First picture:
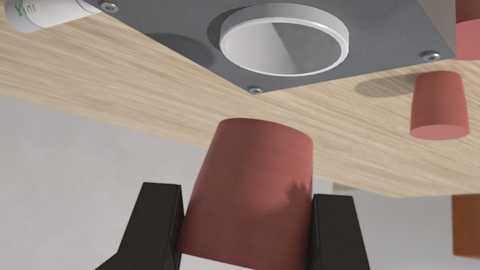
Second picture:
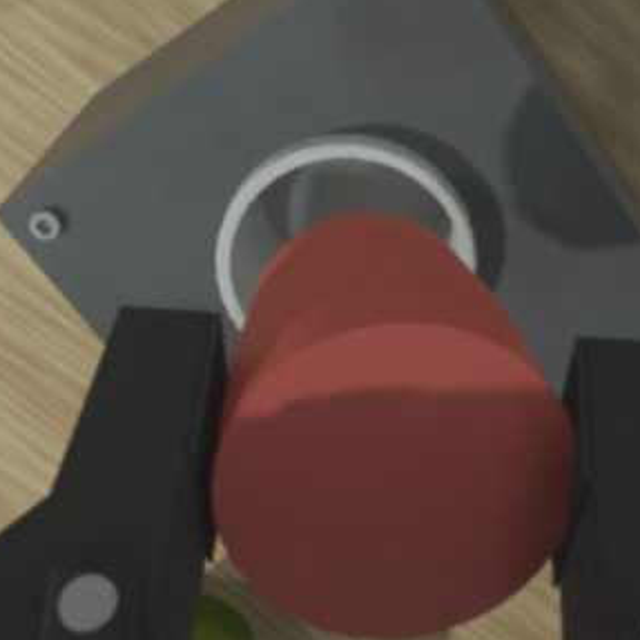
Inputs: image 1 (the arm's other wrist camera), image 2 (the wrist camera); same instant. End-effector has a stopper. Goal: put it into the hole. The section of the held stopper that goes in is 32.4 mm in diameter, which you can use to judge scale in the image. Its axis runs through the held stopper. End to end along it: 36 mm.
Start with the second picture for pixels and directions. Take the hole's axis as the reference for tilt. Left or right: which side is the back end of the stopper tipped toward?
Right

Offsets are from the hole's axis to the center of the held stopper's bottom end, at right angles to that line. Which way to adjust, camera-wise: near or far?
Far.

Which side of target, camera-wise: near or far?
Near.

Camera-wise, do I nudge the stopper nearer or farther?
farther

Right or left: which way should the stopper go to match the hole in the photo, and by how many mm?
Left, 2.8 mm
